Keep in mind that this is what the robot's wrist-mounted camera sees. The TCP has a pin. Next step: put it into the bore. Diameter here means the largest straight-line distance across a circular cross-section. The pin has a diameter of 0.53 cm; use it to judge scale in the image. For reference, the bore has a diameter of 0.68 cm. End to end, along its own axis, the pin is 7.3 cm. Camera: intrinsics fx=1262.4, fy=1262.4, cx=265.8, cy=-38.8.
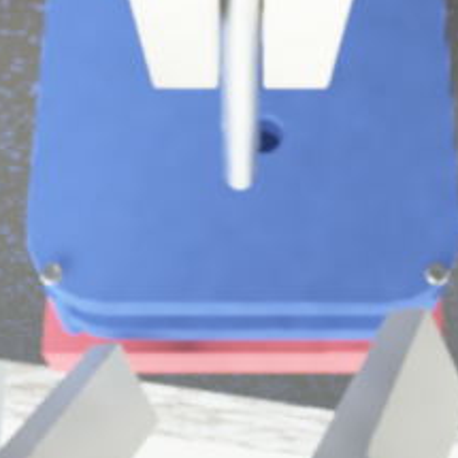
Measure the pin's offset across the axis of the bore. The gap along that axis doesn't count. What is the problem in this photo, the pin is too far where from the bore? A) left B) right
A
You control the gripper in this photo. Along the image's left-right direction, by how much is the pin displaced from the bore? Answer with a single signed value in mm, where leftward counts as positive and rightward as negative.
+4.0 mm
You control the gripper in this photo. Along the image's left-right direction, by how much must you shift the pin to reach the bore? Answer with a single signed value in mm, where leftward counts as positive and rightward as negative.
-4.0 mm
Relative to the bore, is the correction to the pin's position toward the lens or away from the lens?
Away from the lens
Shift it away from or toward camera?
Away
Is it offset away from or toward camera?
Toward
